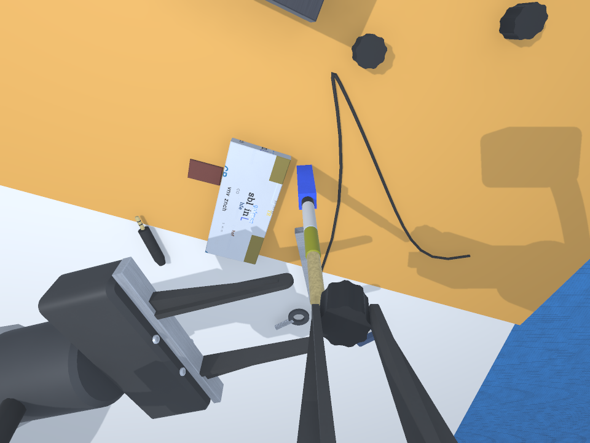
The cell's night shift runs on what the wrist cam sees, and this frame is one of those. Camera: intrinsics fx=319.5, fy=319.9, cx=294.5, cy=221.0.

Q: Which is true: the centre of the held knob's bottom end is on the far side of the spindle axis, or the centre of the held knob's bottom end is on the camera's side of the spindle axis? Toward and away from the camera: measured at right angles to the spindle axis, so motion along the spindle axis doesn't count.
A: Camera's side
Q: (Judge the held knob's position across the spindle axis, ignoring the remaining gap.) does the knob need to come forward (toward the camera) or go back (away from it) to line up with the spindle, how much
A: back, 2.0 mm
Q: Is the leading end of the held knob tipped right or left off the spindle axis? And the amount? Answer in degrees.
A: Right, 8°
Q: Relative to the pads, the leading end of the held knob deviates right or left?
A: Right
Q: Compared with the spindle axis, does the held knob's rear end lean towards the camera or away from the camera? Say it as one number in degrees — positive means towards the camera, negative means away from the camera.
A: +9
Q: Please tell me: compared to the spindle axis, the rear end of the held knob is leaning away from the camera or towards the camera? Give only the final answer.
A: Towards
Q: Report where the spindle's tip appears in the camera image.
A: (318, 301)
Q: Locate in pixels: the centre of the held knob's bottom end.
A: (344, 299)
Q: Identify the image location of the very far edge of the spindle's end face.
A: (319, 307)
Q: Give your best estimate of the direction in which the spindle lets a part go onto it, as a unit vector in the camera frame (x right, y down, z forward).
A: [-0.02, -0.52, 0.85]
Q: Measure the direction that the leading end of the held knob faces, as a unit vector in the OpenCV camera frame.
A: [0.15, -0.41, 0.90]
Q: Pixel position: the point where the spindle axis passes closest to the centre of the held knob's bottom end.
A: (318, 306)
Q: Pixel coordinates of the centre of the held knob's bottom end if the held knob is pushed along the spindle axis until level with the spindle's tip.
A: (343, 295)
